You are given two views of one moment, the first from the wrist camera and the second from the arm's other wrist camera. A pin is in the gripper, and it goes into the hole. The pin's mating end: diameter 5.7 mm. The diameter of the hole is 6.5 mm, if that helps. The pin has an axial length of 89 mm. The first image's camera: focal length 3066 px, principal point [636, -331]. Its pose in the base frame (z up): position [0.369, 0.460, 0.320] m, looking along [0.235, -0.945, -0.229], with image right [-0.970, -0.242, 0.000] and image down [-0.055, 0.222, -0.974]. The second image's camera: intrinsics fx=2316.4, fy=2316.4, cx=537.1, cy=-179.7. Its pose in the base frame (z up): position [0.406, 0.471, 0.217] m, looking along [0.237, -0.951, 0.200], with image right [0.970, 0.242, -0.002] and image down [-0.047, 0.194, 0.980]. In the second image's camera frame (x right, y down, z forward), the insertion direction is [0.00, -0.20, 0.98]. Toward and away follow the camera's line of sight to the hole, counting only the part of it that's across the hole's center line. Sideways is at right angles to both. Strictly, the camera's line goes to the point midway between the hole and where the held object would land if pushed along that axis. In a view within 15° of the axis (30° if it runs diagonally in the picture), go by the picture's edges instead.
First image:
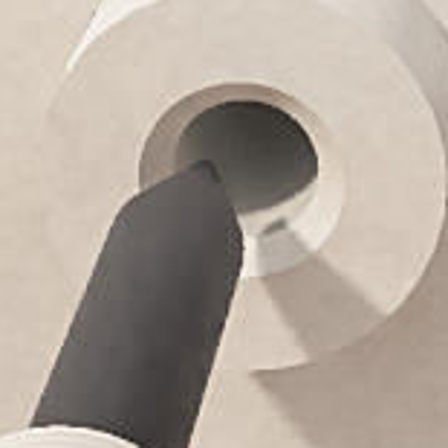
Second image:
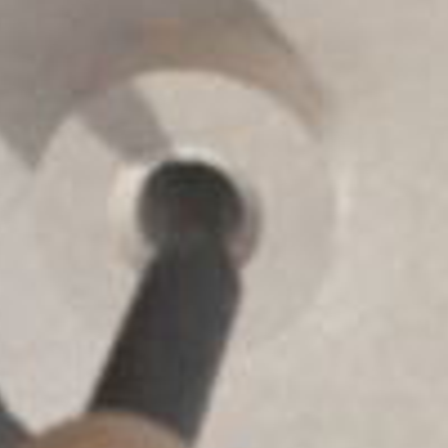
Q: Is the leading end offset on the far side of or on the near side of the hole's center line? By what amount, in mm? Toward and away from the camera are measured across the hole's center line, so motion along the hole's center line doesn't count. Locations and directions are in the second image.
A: 0.0 mm
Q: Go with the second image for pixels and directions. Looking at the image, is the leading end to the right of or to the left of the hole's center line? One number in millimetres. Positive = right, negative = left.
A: 1.7
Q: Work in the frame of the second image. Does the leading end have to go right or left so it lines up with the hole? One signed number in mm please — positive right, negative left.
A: -1.7
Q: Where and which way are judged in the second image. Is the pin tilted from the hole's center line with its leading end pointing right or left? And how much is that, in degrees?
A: 0°
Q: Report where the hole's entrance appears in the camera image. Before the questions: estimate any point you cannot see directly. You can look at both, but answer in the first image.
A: [241, 180]
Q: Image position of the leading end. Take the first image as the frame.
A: [204, 168]
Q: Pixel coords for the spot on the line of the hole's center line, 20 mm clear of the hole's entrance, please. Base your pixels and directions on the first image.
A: [175, 387]
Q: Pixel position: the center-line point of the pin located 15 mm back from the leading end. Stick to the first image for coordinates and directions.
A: [152, 315]
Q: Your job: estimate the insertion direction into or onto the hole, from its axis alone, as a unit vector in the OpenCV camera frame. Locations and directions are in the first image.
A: [0.00, -0.23, 0.97]
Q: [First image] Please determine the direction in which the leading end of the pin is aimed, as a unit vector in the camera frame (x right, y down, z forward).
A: [0.00, -0.23, 0.97]
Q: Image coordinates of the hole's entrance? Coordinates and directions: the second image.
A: [185, 218]
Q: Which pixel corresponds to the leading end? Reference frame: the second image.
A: [212, 230]
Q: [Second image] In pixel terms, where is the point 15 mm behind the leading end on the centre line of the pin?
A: [173, 337]
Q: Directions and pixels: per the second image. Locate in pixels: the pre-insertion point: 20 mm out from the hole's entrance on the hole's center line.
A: [126, 365]
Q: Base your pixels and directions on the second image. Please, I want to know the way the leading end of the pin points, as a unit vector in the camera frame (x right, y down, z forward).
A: [0.00, -0.20, 0.98]
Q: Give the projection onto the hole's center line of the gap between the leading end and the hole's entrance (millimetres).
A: 0.1
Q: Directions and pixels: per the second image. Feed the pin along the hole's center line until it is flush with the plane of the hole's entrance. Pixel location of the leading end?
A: [213, 229]
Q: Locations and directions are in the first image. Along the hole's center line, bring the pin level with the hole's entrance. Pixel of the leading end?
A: [205, 166]
